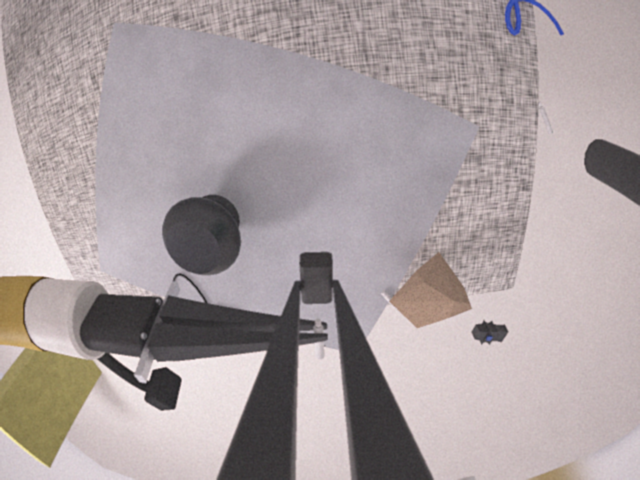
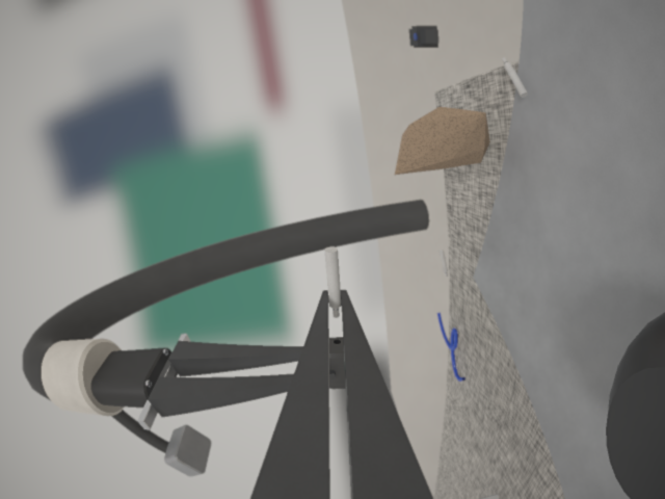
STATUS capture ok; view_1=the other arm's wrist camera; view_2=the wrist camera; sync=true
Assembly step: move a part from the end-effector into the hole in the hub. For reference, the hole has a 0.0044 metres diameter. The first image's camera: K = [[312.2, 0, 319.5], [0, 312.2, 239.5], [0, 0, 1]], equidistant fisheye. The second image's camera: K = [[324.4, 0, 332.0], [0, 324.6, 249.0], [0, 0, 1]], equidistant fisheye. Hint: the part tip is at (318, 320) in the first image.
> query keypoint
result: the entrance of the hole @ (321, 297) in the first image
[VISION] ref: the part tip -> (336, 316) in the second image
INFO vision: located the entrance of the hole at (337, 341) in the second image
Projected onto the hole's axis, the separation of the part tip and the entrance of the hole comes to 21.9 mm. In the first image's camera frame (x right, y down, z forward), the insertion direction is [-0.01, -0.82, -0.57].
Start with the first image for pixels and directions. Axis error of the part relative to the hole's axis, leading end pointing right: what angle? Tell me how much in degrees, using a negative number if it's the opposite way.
-1
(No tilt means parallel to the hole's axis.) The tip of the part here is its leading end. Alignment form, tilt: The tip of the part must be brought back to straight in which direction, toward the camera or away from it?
The tip must be brought back 2° toward the camera.
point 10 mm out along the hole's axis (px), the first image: (322, 308)
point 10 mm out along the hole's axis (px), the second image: (336, 329)
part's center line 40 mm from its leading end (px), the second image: (331, 251)
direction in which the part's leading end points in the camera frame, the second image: [0.07, 0.91, 0.40]
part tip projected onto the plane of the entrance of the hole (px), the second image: (337, 344)
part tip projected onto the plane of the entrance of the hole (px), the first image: (317, 297)
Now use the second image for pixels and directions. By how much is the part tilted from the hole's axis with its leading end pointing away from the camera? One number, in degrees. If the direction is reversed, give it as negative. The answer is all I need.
-1
